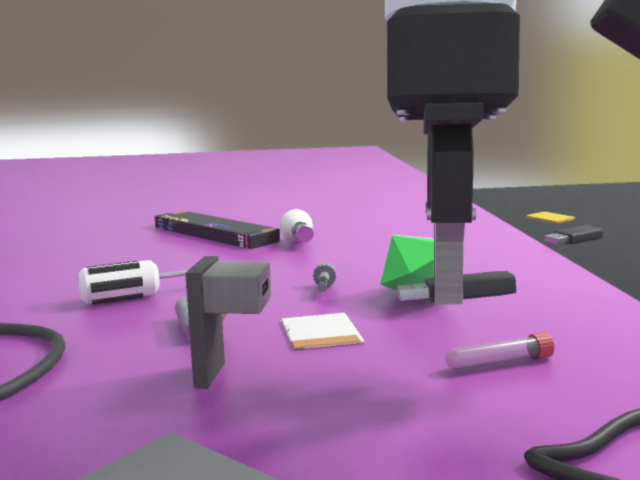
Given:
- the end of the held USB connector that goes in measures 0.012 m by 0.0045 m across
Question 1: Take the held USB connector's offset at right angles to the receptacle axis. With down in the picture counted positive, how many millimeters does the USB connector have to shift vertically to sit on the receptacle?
-1.9 mm

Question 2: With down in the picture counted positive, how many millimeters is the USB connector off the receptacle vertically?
1.9 mm

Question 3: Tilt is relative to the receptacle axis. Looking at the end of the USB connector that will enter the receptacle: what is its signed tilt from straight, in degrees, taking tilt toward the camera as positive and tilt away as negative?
5°

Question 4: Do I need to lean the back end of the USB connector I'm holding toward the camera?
Yes.

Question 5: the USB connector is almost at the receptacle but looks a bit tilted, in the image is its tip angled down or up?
its tip is angled down.

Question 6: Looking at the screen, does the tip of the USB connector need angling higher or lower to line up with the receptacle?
Higher
